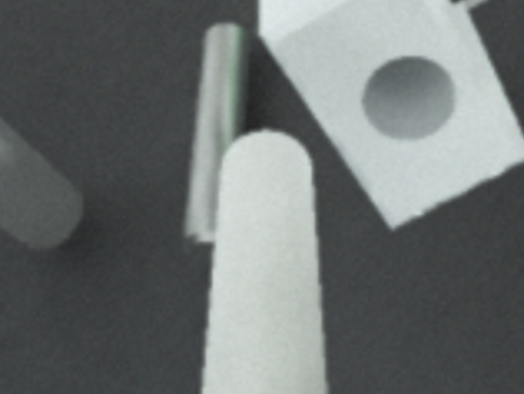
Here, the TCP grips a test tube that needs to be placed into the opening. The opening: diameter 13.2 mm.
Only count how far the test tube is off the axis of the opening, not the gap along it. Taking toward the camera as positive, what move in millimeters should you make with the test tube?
8.1 mm

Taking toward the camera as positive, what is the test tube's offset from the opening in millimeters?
-8.1 mm

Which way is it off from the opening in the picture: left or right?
Left
